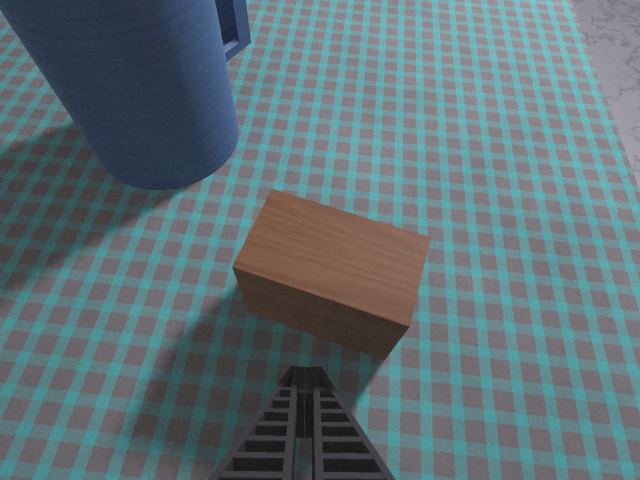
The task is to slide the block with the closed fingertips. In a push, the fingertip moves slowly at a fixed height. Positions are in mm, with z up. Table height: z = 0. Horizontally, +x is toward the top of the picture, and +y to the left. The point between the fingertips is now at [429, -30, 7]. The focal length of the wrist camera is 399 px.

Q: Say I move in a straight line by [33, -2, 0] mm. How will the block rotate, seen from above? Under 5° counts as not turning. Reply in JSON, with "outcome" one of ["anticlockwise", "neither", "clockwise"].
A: {"outcome": "clockwise"}
